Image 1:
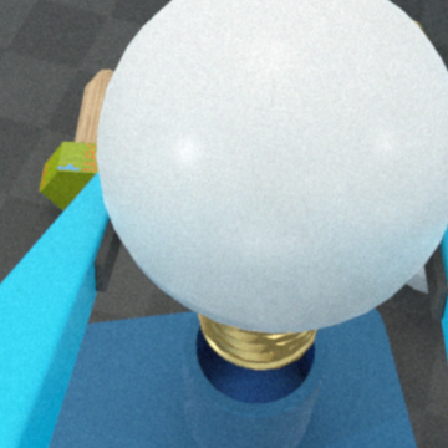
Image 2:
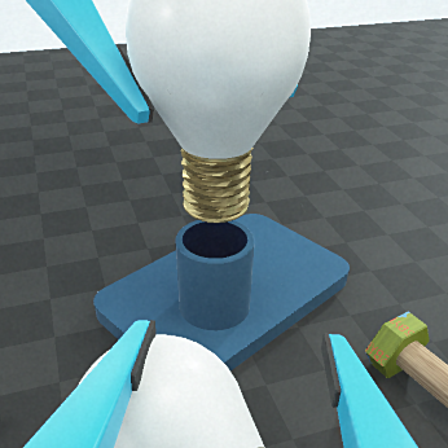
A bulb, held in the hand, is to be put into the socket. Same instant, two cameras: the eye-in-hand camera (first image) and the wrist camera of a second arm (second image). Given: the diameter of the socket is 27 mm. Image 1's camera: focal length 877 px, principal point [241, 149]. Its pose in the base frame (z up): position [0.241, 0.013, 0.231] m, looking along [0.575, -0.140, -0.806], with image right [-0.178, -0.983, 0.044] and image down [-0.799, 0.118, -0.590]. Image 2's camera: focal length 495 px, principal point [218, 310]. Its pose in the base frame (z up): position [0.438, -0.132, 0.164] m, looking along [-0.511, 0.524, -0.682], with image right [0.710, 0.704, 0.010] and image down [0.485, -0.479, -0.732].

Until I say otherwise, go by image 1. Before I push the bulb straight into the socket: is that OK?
Yes. It's lined up and straight, so guide it straight in.
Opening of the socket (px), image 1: [255, 345]
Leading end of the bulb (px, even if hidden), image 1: [258, 314]
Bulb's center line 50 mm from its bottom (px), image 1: [275, 181]
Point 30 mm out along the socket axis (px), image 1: [264, 283]
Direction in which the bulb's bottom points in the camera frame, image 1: [-0.04, 0.59, 0.81]
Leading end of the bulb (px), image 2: [216, 206]
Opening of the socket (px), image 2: [214, 238]
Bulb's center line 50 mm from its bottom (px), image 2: [217, 70]
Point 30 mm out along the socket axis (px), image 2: [215, 171]
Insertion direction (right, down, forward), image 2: [-0.01, 0.73, 0.68]
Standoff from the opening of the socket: 15.3 mm
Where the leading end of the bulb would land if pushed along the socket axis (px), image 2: [215, 238]
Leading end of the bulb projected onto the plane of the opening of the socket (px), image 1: [254, 344]
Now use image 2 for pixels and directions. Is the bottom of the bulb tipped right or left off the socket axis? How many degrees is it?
0 degrees
